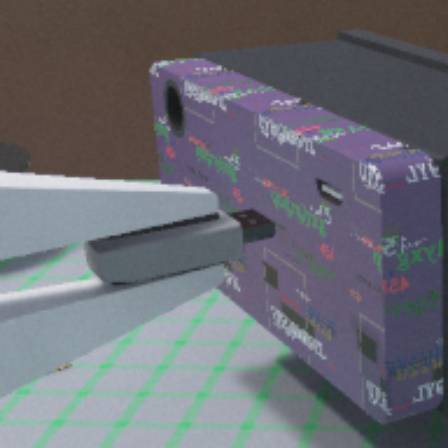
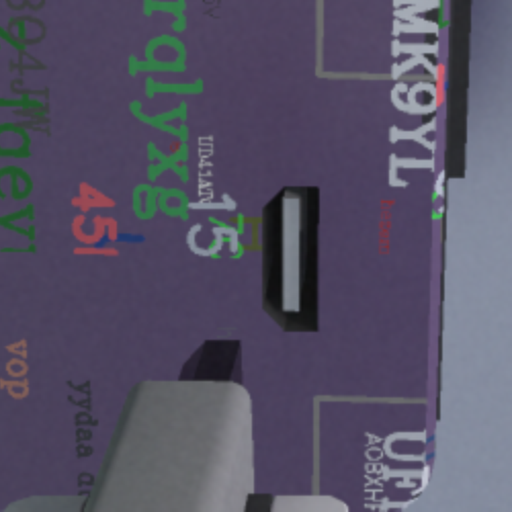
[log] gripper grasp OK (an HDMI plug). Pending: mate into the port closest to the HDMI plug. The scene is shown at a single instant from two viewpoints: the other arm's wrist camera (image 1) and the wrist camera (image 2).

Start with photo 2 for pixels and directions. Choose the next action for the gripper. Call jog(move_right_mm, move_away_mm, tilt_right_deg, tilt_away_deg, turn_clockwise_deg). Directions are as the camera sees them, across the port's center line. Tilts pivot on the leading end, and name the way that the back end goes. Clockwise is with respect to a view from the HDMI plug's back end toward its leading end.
jog(3.4, -3.4, 2, 2, 2)
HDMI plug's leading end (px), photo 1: (265, 223)
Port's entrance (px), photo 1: (329, 193)
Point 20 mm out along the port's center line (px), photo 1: (256, 206)
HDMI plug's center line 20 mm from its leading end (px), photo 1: (185, 240)
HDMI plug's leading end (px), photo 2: (215, 418)
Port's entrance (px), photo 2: (290, 259)
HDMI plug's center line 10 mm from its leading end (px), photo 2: (192, 498)
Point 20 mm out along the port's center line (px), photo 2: (265, 395)
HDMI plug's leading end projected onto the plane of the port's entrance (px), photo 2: (245, 286)
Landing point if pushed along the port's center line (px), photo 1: (335, 210)

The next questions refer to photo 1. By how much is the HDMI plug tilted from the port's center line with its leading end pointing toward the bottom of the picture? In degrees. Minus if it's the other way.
-1
